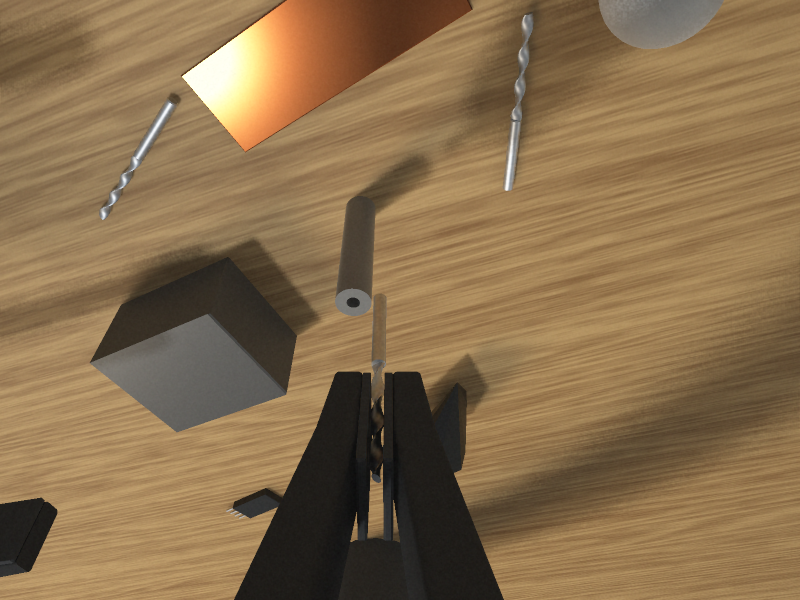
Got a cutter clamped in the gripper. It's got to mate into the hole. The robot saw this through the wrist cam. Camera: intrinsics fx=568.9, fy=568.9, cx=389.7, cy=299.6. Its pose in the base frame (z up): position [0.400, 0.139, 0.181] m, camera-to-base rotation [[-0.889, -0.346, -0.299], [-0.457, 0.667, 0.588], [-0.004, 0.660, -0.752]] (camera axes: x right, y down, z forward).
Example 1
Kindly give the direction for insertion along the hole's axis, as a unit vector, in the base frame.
[0.00, 0.00, -1.00]

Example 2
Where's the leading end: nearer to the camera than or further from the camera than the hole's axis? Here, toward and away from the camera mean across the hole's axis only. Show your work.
Leading end at [379, 297], hole at [353, 302]
Gap along the axis ≈ 5.5 mm
Pushed straight in, it lands at [380, 285]
Its miss has a component of 19.0 px nearer to the camera
Scale that way ≈ 2.55 px/mm
Offset = 19.0 / 2.55 = 7.5 mm
=> Nearer

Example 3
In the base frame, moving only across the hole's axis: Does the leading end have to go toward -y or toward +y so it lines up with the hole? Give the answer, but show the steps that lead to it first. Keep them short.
Move to the right ≈ -7.7 mm, along [-0.92, -0.40, 0.00]
Move further from the camera ≈ 7.5 mm, along [-0.40, 0.92, 0.00]
y: -7.7 × -0.4 + 7.5 × 0.92 = 10.0 mm
=> +y

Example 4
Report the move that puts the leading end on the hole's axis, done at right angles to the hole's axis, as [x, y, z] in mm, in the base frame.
[4.1, 9.9, 0.0]
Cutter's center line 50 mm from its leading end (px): [376, 446]
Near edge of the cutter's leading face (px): [380, 292]
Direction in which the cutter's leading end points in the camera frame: [0.00, -0.66, 0.75]
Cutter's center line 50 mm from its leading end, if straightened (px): [375, 446]
